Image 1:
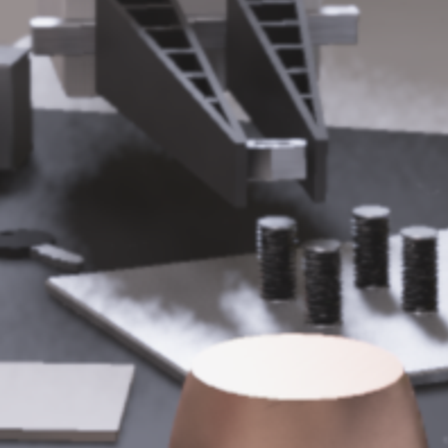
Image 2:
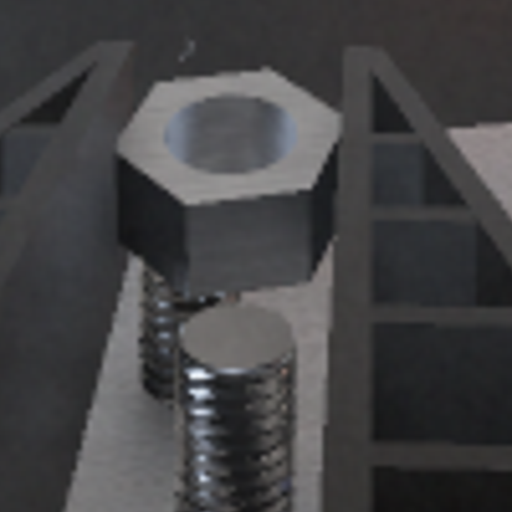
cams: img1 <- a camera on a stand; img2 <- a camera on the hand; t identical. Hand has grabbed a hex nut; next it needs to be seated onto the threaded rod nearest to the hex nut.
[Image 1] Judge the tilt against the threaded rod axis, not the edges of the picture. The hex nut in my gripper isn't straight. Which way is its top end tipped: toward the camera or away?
Away from the camera.
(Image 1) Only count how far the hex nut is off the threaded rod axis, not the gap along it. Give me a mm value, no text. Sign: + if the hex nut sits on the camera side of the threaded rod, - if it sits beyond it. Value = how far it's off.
-2.7
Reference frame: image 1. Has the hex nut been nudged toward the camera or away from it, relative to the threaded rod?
Away from it
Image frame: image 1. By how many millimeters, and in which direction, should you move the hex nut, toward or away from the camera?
2.7 mm toward the camera
